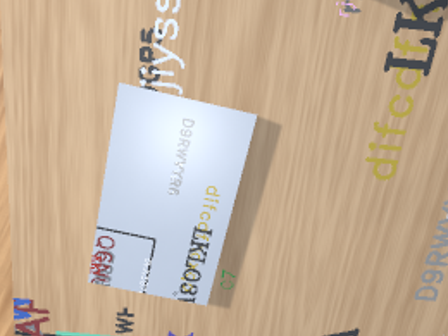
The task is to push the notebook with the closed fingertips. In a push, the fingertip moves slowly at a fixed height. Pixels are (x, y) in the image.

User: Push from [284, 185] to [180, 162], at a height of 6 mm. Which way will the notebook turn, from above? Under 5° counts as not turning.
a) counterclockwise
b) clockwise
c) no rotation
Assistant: a

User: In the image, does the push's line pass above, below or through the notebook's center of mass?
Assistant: Above it

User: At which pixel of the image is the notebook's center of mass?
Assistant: [167, 202]

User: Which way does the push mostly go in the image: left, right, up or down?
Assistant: left
